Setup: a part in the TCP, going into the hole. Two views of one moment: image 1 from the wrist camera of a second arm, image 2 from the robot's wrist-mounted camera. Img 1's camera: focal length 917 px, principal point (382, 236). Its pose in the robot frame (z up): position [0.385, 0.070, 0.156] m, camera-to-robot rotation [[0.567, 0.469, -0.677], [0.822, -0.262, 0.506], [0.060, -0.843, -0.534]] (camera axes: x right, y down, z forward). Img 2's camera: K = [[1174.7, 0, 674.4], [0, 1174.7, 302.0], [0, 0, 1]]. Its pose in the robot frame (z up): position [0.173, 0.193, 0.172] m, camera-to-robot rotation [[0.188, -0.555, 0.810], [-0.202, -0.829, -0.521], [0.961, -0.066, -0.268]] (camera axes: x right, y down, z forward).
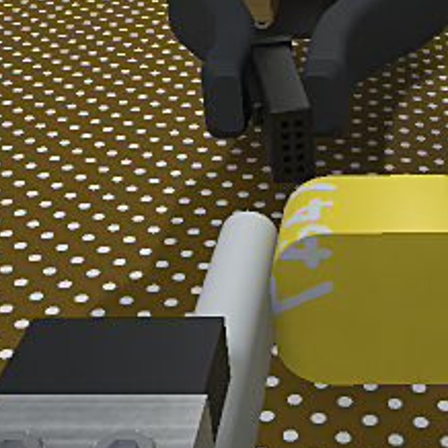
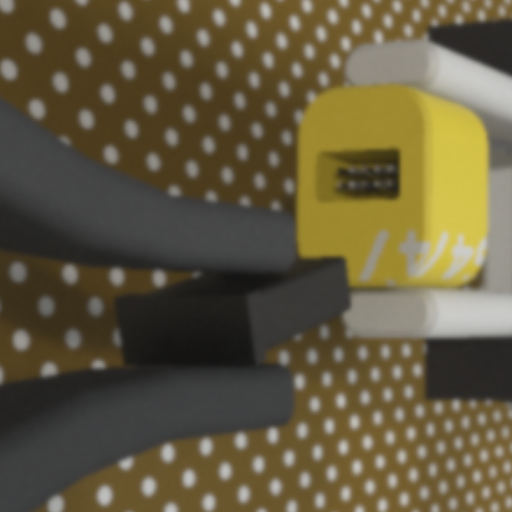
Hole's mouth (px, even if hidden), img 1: (397, 248)
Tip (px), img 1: (293, 147)
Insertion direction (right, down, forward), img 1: [0.00, 0.48, -0.88]
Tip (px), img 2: (298, 283)
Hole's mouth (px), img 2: (357, 175)
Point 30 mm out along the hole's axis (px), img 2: (201, 143)
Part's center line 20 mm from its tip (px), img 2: (202, 323)
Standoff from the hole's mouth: 20.4 mm
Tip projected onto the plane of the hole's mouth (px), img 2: (394, 288)
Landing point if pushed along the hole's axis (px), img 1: (279, 209)

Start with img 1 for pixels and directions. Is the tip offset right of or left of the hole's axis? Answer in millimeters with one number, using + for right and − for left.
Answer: -16.0

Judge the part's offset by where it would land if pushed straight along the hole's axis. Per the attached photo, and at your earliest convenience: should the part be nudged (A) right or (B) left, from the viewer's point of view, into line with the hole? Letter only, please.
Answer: A

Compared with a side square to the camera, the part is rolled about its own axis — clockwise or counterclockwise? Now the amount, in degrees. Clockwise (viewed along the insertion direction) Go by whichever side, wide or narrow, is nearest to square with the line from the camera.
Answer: Counterclockwise, 11°

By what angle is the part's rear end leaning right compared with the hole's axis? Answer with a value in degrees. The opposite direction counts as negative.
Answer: -14

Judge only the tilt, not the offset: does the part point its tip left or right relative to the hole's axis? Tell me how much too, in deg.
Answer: Right, 14°

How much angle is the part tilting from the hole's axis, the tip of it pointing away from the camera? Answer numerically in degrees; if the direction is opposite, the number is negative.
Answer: 7

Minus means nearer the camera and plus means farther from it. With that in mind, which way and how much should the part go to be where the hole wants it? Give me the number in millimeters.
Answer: +4.3 mm

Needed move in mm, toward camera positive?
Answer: -4.3 mm
